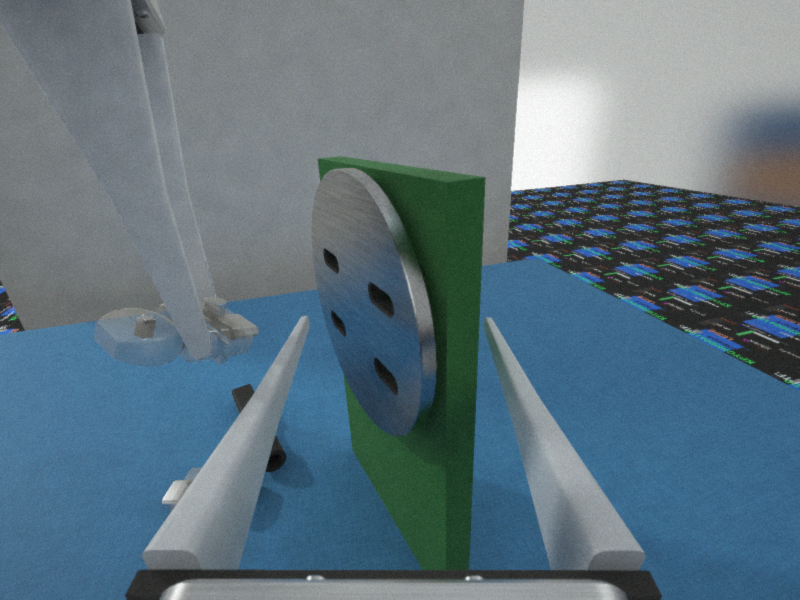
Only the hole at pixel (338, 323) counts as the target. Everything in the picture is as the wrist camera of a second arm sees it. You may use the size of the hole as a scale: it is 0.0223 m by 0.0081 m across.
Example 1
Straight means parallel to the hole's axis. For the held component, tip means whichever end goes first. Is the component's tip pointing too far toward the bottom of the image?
Yes
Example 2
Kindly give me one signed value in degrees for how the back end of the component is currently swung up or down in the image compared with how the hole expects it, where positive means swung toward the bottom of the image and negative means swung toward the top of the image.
-6°
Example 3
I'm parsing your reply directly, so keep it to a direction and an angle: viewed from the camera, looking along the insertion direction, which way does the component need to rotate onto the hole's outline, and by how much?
counterclockwise 7°
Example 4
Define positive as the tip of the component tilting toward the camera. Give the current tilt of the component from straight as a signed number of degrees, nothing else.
-34
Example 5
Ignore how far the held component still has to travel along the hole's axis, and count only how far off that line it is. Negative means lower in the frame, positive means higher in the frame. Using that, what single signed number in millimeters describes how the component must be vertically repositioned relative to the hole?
-11 mm
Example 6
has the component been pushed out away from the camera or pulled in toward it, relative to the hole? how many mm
pulled in toward the camera, 14 mm
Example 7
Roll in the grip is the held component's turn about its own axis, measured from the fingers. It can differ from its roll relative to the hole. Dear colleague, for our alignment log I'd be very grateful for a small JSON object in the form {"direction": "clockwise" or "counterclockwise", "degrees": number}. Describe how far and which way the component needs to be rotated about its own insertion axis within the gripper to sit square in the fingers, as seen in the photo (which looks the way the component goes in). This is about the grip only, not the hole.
{"direction": "counterclockwise", "degrees": 6}
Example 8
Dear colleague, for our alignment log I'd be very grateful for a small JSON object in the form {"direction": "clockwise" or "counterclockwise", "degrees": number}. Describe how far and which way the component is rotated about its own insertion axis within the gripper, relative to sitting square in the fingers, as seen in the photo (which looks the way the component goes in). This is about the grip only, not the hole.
{"direction": "clockwise", "degrees": 6}
